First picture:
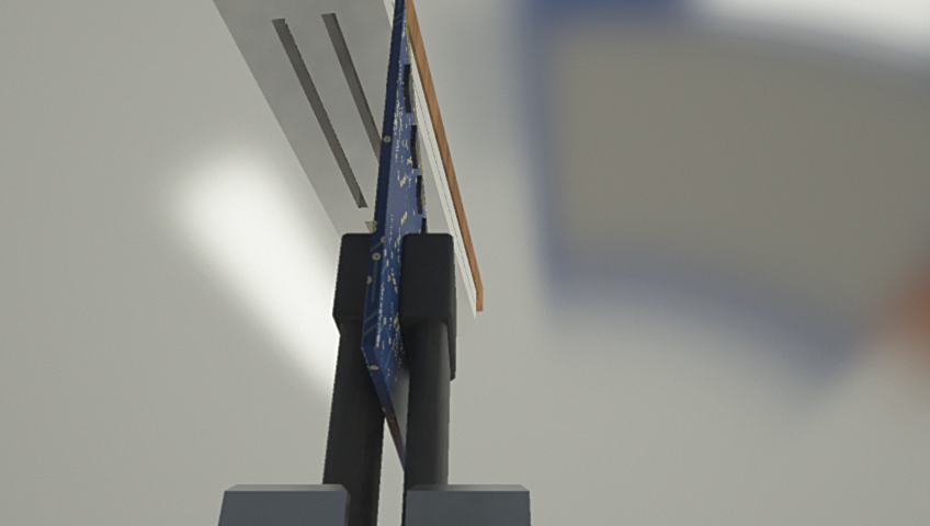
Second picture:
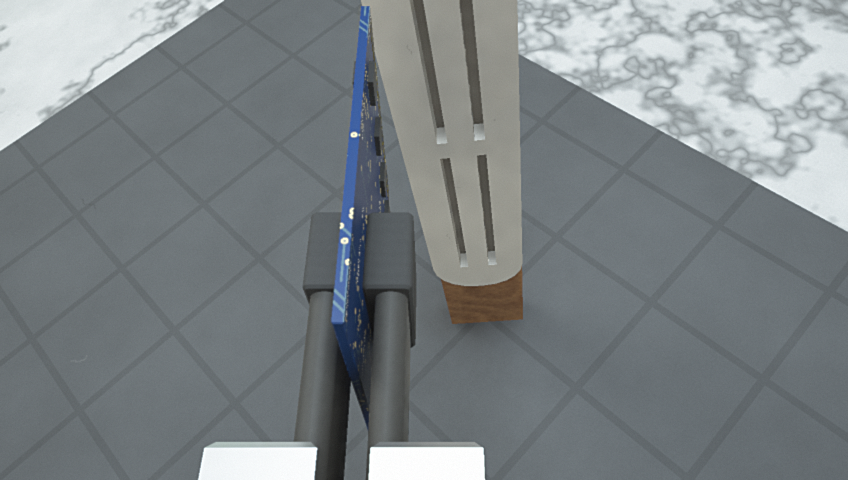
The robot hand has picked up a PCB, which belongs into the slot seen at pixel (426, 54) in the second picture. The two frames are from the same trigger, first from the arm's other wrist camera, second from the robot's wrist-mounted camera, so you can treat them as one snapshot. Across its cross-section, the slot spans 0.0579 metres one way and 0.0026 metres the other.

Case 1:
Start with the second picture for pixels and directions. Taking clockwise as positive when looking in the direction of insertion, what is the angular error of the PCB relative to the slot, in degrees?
8°
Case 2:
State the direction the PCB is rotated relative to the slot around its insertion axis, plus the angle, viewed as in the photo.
clockwise, 8°
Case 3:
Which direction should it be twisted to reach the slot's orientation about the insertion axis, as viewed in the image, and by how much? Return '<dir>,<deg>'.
counterclockwise,8
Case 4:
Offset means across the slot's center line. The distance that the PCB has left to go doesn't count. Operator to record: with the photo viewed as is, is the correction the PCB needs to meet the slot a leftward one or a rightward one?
Rightward
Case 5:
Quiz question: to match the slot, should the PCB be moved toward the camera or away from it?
Toward it
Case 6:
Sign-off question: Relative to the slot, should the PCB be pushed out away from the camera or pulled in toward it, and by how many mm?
In toward the camera, 10.6 mm
